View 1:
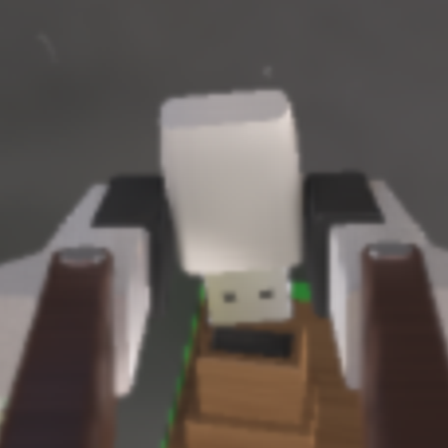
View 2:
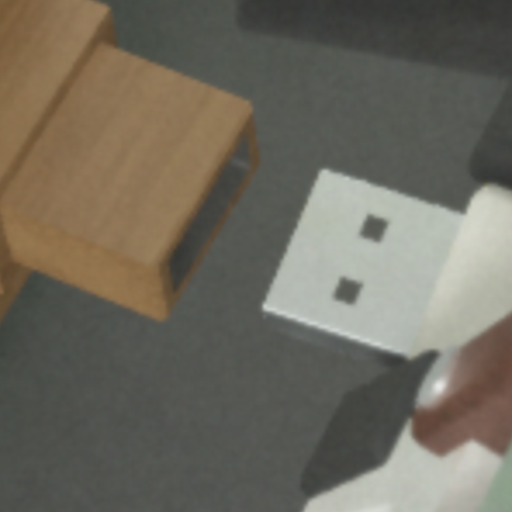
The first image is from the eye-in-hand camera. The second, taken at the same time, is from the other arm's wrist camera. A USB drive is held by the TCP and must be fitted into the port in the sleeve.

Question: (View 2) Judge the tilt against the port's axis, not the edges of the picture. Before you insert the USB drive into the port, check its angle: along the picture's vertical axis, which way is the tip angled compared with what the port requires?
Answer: Down
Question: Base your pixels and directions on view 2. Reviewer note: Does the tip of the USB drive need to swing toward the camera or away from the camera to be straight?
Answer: The tip needs to swing 2° away from the camera.
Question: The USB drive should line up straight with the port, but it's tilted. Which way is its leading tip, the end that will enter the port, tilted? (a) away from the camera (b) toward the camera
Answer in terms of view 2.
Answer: b
